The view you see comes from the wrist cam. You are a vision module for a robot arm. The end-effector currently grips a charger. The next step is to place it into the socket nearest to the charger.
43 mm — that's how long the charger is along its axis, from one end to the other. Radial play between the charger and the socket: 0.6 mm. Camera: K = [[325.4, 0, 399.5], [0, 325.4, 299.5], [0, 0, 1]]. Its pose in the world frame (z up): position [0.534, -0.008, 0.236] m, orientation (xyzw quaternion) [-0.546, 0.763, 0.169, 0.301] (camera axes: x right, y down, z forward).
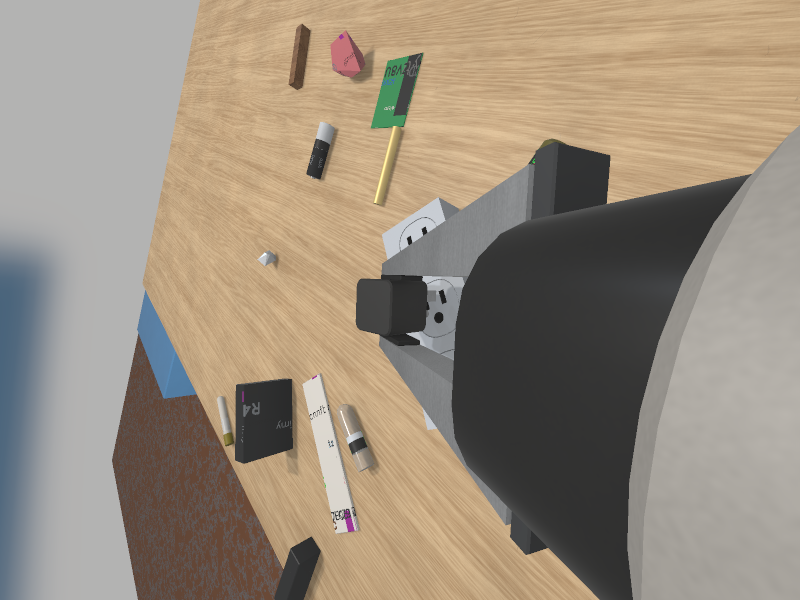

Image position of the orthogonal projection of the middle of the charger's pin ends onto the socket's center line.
[431, 307]
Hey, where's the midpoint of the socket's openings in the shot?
[436, 308]
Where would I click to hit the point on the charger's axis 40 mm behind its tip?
[375, 306]
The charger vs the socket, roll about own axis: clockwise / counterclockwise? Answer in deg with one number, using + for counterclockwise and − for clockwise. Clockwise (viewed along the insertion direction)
-25
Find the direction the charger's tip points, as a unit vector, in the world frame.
[0.05, -0.12, -0.99]
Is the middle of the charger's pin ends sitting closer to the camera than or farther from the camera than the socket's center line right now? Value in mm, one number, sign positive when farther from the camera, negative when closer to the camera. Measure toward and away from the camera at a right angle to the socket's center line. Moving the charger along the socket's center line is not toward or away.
3.9
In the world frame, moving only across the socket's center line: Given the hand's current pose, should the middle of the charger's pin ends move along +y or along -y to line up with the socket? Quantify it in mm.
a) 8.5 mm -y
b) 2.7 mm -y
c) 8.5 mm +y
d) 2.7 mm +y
b
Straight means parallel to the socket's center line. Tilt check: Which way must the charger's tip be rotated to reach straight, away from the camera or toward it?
The tip must be rotated 5° away from the camera.
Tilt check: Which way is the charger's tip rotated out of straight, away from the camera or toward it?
The tip is rotated 5° toward the camera.
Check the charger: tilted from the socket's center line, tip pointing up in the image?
Yes
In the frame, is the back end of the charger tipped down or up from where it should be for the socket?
down
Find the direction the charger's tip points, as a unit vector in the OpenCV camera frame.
[0.71, -0.02, 0.70]
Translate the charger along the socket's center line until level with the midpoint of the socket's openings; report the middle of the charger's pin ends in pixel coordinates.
[431, 304]
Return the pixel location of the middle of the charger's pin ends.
[426, 303]
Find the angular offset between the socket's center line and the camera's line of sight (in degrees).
34°
